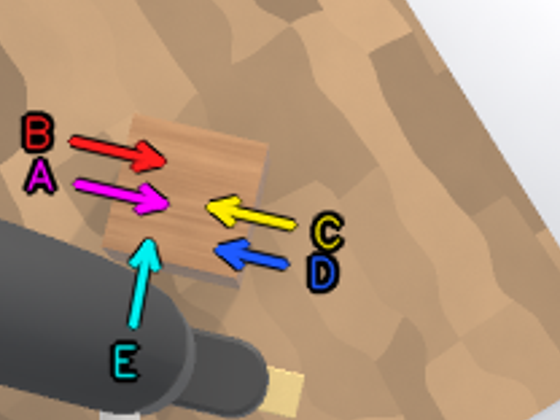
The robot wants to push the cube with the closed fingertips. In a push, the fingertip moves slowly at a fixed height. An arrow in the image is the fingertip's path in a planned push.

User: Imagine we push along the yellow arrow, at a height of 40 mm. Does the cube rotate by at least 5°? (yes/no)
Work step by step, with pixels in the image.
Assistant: The push goes from (291, 225) to (212, 206).
In the image, it goes mostly left.
The center of mass is at (188, 203).
The push's line passes through the center of mass.
Pushing left, through the center of mass, slides it with almost no turn.
Answer: no
